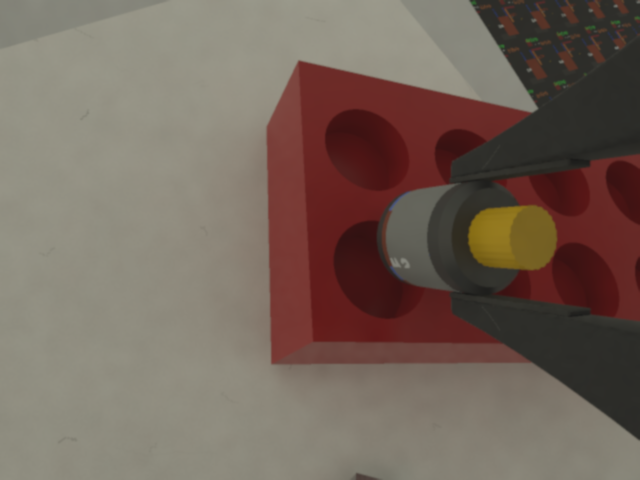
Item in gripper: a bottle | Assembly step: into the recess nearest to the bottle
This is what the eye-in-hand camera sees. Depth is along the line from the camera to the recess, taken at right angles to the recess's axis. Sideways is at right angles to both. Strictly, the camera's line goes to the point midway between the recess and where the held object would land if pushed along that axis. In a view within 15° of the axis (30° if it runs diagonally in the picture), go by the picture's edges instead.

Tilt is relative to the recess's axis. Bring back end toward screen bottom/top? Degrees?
Toward screen top, 19.5°

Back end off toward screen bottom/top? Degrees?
Toward screen bottom, 19.5°

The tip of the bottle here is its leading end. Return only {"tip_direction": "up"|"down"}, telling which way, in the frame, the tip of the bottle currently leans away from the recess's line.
{"tip_direction": "up"}

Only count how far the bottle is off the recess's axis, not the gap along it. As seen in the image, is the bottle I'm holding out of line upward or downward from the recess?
upward

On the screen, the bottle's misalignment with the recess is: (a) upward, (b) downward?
(a) upward

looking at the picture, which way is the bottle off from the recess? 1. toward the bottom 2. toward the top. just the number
2

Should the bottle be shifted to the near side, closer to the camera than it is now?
Yes

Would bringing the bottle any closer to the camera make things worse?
No
